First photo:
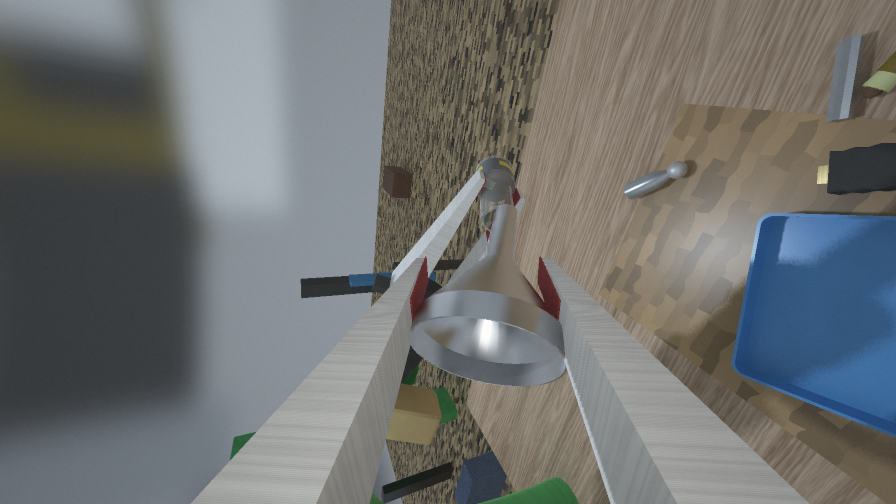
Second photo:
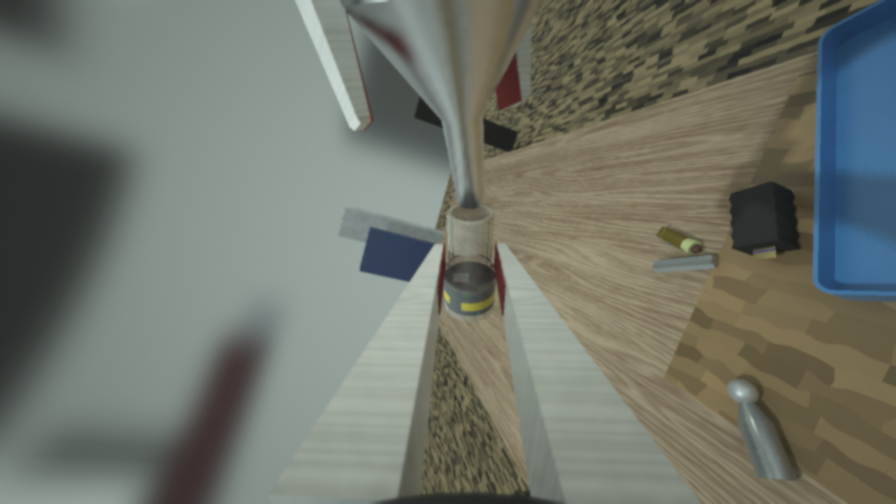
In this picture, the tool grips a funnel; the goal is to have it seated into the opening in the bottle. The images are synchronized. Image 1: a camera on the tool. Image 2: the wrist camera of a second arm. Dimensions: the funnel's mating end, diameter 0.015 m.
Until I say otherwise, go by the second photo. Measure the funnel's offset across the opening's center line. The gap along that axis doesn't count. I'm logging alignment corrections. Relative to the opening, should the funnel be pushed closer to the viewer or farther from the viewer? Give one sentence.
It should be pushed closer to the viewer.
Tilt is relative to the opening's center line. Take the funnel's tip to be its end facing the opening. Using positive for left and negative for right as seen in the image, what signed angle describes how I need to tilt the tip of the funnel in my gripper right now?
5.9°
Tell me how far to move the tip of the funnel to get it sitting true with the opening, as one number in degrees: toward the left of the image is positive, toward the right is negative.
5.9°
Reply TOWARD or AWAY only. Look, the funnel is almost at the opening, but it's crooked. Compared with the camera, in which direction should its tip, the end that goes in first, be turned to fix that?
TOWARD
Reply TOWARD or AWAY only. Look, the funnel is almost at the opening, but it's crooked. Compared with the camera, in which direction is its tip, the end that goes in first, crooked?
AWAY
